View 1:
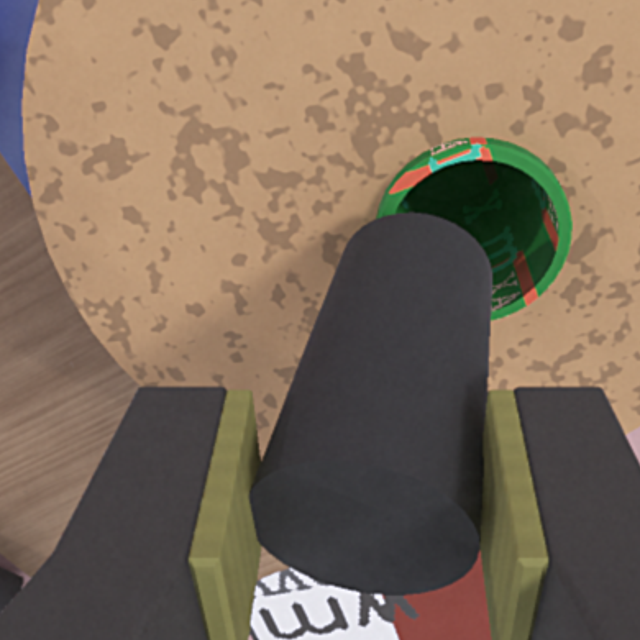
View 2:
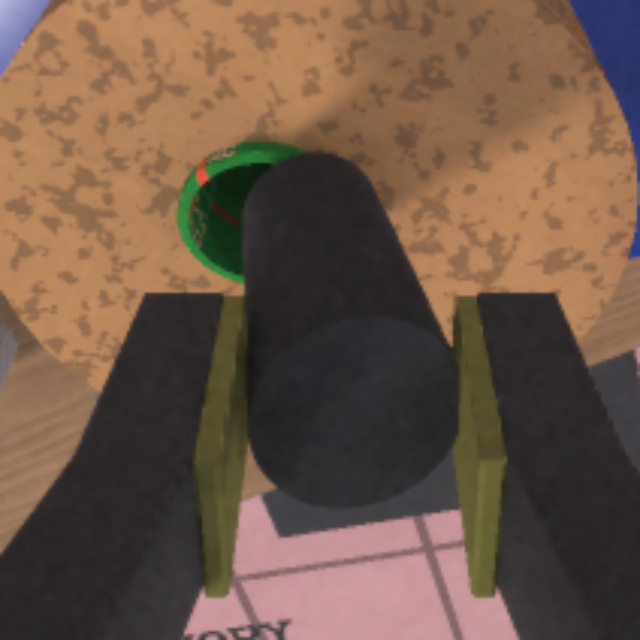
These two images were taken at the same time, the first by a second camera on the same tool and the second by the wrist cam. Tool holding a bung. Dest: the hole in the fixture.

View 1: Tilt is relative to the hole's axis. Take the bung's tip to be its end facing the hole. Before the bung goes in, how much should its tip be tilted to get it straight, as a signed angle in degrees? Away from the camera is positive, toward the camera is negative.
+9.0°
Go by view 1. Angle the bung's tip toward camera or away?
away
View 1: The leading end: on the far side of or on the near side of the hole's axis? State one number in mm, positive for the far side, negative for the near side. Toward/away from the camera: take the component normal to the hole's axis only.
+2
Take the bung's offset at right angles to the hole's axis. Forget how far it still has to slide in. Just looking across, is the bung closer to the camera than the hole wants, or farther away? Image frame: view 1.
farther away
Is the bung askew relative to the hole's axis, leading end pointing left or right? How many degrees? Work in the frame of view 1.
Right, 11.5°
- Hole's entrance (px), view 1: [473, 241]
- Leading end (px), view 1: [415, 276]
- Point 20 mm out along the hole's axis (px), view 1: [491, 322]
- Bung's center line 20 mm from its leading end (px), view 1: [391, 388]
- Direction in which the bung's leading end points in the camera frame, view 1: [0.17, -0.70, 0.69]
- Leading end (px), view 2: [311, 215]
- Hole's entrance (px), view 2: [262, 223]
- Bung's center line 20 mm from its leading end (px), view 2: [331, 299]
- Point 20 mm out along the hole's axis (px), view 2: [247, 330]
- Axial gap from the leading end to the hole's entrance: 3 mm
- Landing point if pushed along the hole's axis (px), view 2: [312, 203]
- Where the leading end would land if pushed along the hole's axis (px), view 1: [414, 267]
